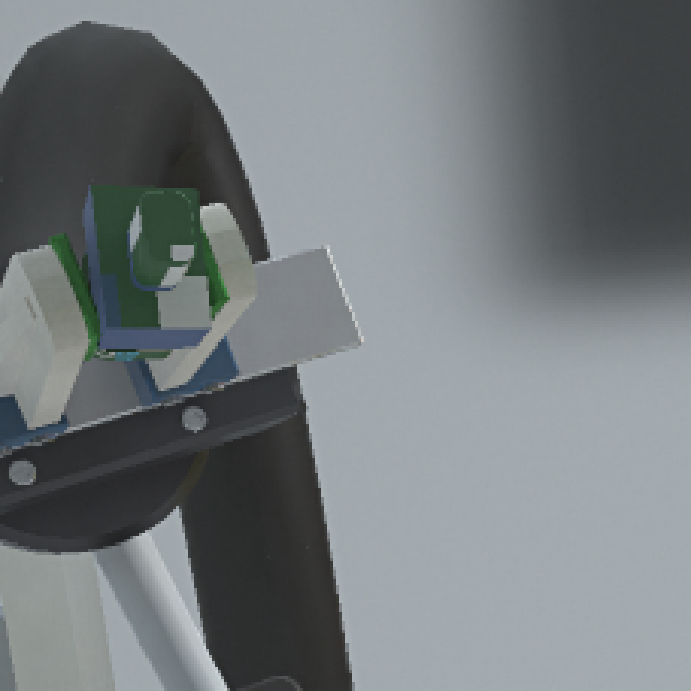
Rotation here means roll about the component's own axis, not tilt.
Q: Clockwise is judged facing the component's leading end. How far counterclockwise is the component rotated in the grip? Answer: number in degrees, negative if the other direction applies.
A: -16

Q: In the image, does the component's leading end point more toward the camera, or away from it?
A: Toward
